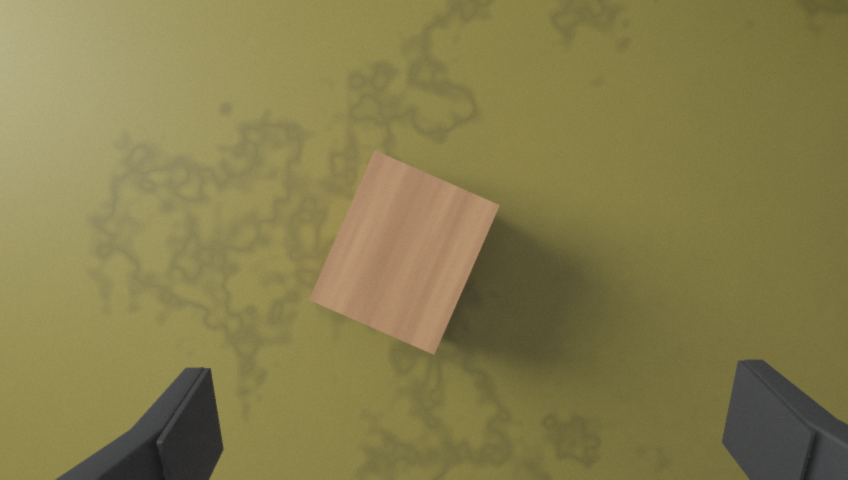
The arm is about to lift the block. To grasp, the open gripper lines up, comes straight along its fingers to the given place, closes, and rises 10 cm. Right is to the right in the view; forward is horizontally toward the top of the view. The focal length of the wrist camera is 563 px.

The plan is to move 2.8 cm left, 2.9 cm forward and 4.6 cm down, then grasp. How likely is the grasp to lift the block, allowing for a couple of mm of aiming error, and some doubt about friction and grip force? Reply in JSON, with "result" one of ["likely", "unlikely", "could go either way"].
{"result": "likely"}

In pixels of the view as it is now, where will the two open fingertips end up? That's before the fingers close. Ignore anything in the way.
(180, 260) and (546, 255)

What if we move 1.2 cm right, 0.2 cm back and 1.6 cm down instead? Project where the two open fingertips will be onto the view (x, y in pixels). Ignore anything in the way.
(291, 399) and (740, 392)

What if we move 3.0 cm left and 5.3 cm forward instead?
(76, 155) and (585, 148)

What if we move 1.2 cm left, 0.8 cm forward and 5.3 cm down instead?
(243, 330) and (594, 325)

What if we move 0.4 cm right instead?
(238, 409) and (749, 402)

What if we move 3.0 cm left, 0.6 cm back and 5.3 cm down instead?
(184, 378) and (534, 373)

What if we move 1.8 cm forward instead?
(218, 322) and (728, 315)

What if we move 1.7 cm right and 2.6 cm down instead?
(321, 379) and (739, 373)
